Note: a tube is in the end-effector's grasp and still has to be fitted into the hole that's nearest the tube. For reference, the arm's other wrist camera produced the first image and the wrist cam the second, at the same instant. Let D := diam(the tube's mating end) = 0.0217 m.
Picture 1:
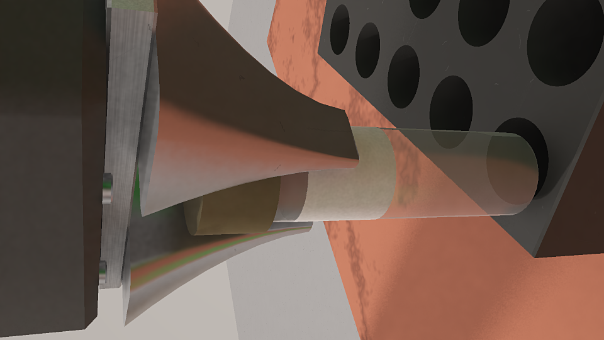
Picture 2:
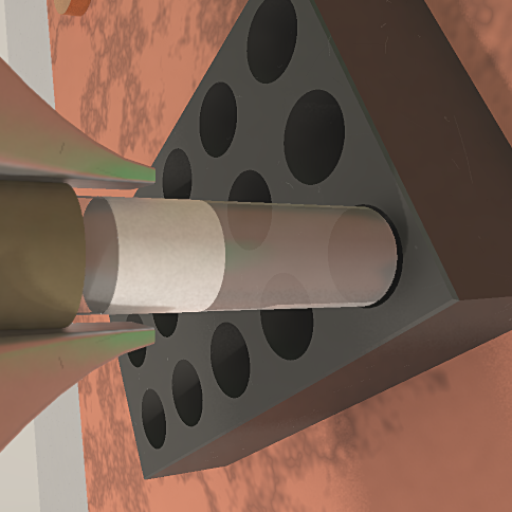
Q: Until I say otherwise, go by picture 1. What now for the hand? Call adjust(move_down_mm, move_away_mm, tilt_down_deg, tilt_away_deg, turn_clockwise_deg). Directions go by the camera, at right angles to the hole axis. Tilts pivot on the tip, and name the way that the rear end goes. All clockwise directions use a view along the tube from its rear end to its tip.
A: adjust(-3.4, 2.3, 1, 2, 0)
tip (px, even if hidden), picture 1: [509, 174]
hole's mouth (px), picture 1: [515, 161]
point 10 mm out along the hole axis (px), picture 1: [484, 161]
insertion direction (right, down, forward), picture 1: [0.94, 0.00, 0.33]
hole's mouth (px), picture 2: [362, 256]
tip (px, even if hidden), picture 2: [361, 256]
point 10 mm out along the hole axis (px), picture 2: [326, 257]
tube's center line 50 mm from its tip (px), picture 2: [155, 255]
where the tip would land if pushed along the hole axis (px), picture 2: [376, 255]
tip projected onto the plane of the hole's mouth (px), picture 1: [521, 173]
